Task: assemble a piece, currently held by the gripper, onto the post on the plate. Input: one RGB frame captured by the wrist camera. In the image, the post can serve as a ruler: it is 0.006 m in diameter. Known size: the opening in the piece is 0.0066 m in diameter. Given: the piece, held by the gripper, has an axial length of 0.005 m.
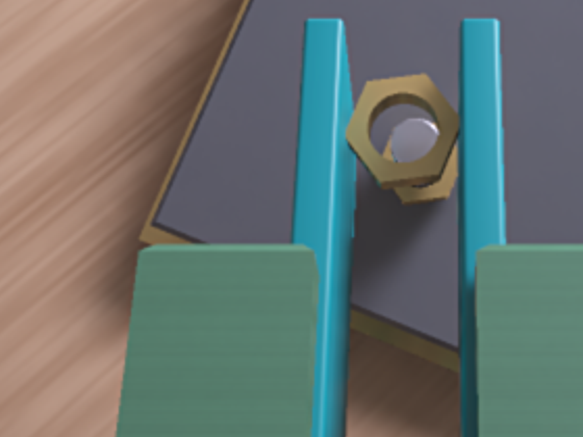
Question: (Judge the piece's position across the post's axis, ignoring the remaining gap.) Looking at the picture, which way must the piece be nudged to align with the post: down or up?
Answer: Up
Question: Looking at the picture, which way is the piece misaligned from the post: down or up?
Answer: Down
